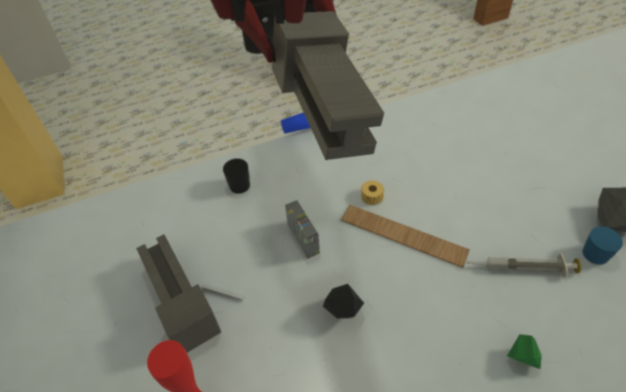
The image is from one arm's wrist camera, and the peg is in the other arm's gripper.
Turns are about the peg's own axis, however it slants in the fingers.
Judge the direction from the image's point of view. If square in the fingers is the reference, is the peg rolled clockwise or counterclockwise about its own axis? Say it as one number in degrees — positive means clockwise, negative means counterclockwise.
10

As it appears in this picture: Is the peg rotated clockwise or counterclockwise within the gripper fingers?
clockwise

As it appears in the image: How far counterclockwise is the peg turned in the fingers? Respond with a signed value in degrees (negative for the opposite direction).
-10

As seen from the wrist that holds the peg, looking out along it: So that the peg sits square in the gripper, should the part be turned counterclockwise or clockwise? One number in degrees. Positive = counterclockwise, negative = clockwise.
-10
